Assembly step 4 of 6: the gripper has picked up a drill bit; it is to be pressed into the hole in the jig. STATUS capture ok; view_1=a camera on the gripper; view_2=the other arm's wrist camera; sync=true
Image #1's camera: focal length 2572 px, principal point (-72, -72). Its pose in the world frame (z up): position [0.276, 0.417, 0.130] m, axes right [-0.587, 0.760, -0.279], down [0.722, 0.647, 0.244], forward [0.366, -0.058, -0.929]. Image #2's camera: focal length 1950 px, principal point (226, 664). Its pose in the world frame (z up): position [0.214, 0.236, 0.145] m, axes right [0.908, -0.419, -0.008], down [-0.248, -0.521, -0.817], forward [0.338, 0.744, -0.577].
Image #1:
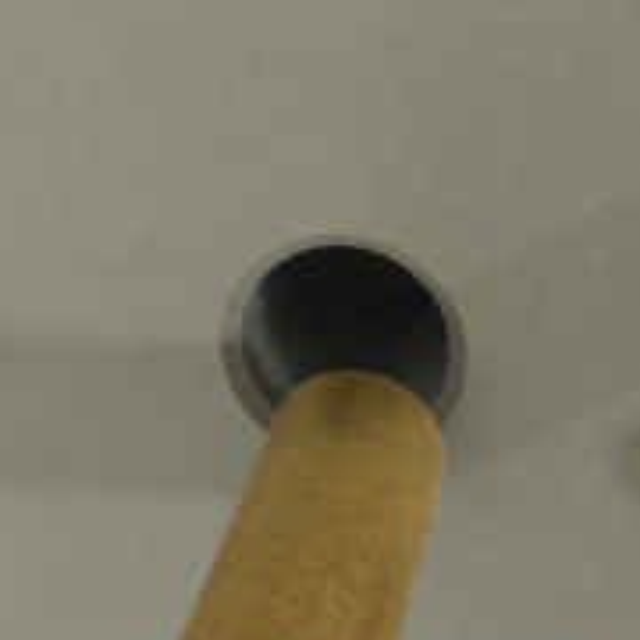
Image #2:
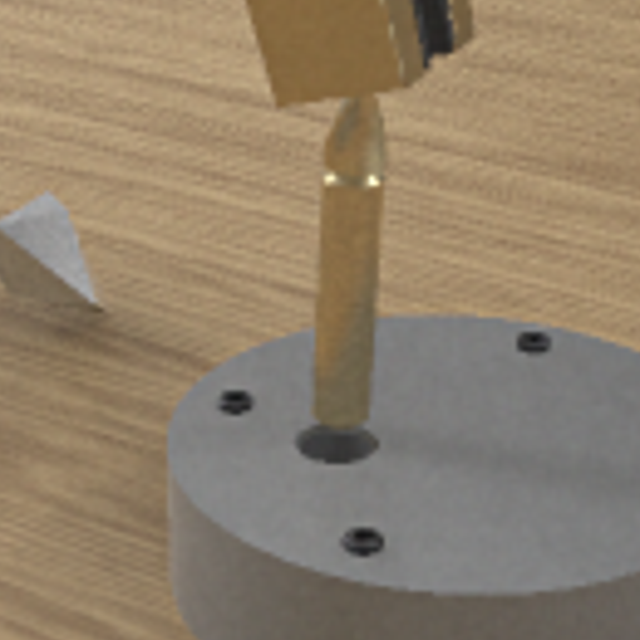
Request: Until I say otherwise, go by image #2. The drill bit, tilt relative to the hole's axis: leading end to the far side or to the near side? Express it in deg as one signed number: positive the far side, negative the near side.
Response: +1
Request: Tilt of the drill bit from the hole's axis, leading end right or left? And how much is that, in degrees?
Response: Left, 1°
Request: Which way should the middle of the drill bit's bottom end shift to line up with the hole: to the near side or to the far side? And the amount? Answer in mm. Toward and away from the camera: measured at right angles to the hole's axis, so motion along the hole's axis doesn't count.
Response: Near side, 3.8 mm
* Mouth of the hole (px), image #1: (342, 350)
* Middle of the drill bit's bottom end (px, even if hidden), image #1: (360, 444)
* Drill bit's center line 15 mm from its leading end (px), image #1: (303, 605)
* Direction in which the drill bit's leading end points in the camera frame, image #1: [0.30, -0.24, 0.92]
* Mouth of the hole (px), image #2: (336, 443)
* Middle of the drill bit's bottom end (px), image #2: (340, 418)
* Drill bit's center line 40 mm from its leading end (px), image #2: (356, 127)
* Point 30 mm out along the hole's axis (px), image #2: (342, 229)
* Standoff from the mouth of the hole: 1.7 mm
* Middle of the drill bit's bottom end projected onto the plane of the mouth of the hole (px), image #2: (339, 429)
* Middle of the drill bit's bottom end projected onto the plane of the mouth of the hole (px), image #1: (364, 427)
